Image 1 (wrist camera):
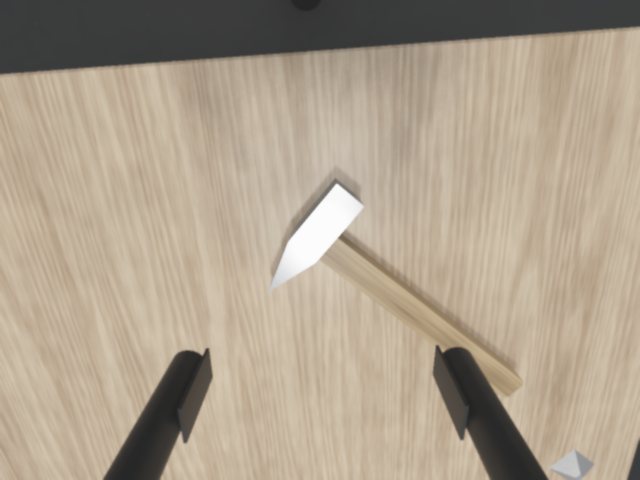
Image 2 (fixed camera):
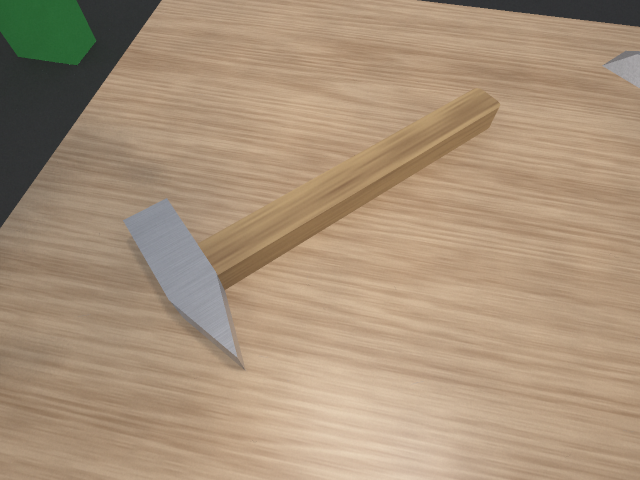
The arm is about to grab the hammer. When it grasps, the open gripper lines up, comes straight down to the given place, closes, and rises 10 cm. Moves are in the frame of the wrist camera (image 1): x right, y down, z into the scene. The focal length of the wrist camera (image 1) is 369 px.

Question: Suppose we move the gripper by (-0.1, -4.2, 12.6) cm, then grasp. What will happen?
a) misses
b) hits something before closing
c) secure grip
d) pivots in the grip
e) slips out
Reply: c
